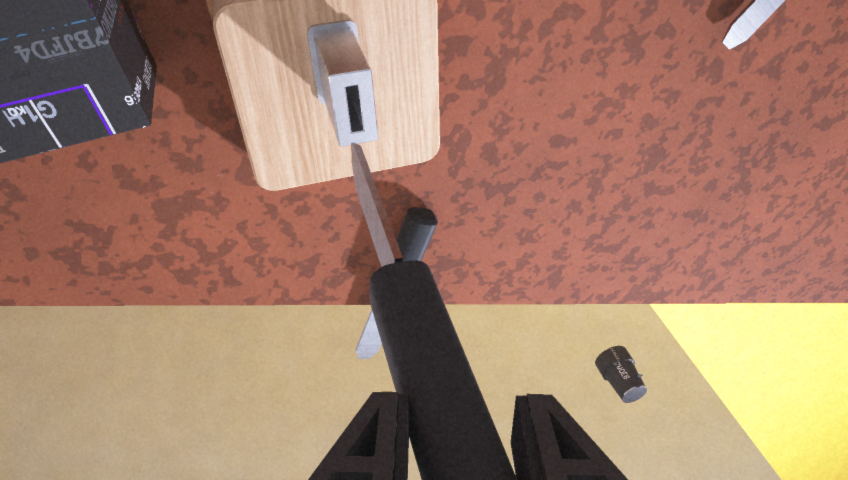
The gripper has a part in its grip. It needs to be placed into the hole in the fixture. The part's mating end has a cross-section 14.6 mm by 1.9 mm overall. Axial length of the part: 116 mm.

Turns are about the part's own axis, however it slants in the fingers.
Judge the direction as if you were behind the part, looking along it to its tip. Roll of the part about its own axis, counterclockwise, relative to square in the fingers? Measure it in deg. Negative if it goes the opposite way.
-2
